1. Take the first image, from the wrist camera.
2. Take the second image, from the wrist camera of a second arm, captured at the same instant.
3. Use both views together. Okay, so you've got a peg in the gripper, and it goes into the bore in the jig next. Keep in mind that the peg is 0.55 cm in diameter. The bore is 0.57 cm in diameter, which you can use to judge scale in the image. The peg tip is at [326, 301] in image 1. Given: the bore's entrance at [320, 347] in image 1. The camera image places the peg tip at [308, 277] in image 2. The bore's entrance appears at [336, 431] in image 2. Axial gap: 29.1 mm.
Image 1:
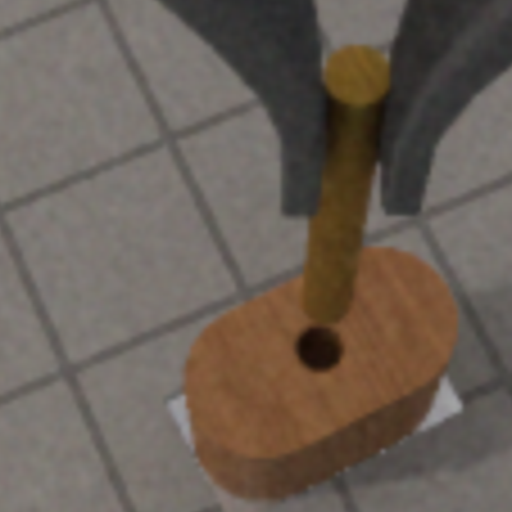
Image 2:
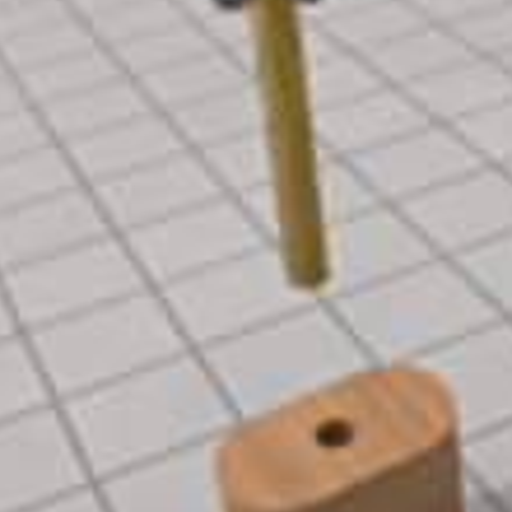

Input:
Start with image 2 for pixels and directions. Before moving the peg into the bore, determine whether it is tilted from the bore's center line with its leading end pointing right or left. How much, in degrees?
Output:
1° left

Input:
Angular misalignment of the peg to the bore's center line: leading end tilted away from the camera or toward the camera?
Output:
toward

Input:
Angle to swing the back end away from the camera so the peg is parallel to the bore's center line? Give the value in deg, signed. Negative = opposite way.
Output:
-3

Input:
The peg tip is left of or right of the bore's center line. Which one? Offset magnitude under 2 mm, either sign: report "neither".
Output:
neither

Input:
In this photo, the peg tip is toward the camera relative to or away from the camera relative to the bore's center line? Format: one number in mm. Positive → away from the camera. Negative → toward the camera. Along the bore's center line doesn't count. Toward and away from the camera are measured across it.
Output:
-3

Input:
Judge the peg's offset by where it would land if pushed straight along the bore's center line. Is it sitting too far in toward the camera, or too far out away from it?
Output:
Too far in toward the camera
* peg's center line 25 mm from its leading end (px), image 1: [338, 213]
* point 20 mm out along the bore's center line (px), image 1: [325, 301]
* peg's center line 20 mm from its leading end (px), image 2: [289, 135]
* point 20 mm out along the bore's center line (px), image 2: [318, 320]
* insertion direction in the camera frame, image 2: [0.05, 0.79, 0.62]
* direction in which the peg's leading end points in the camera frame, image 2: [0.04, 0.82, 0.57]
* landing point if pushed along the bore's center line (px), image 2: [334, 445]
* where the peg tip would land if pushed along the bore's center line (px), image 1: [319, 368]

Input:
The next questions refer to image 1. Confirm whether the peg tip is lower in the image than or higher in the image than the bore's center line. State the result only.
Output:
lower

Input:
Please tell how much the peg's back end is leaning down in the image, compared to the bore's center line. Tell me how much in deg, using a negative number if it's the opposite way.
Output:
-3

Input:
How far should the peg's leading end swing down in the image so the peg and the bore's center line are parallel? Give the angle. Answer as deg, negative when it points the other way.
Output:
-3
